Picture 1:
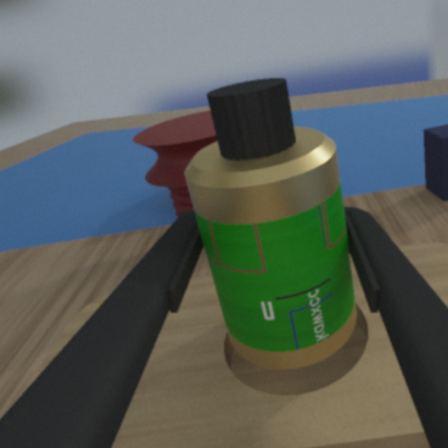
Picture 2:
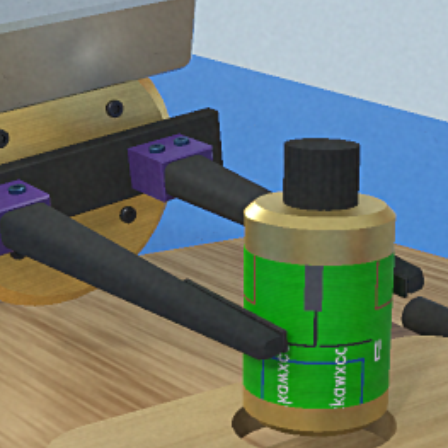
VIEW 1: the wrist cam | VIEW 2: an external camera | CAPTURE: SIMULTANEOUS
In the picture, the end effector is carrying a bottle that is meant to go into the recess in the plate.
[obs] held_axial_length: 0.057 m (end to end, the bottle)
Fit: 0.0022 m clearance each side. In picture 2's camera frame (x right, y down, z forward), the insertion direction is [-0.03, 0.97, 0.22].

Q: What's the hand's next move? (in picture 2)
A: It's lined up and straight, so slide it straight in.
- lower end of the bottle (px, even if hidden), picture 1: (293, 322)
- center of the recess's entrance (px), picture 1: (294, 331)
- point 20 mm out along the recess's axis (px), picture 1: (281, 261)
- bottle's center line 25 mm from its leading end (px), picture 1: (275, 232)
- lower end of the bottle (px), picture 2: (315, 410)
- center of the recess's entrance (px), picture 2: (314, 422)
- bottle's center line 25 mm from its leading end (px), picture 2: (318, 296)
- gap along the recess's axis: 0.26 cm
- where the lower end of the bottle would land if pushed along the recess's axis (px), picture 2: (314, 422)
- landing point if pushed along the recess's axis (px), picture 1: (294, 331)
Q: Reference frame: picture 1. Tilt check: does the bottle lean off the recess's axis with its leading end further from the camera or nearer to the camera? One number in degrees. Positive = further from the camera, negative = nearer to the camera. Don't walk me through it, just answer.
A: 0
